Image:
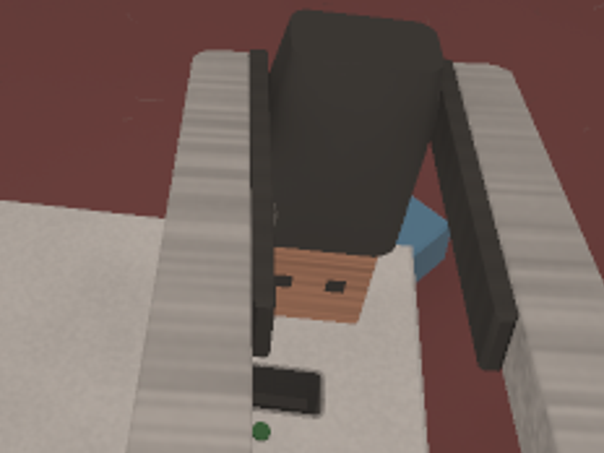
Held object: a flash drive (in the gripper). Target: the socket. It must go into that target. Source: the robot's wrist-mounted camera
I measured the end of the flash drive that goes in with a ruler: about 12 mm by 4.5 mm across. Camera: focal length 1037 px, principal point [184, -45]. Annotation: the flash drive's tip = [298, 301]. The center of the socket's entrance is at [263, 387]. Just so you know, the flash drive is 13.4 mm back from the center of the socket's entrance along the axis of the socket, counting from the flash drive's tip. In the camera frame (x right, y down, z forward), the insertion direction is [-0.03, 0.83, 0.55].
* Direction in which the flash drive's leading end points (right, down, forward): [-0.10, 0.82, 0.56]
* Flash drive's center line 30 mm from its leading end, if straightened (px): [328, 79]
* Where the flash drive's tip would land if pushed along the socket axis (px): [287, 379]
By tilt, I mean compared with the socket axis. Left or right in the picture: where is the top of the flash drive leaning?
Right
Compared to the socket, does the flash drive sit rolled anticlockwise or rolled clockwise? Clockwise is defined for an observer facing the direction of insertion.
Anticlockwise
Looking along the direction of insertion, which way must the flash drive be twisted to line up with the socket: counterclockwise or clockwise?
clockwise
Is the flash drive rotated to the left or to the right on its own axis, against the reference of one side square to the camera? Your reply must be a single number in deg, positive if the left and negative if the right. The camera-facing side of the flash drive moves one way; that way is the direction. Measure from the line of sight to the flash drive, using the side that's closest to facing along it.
-14
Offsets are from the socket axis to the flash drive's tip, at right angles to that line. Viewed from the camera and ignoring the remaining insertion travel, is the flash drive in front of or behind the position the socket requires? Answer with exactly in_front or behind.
behind
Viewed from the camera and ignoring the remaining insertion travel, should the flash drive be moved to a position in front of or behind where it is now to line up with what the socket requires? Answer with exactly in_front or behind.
in_front
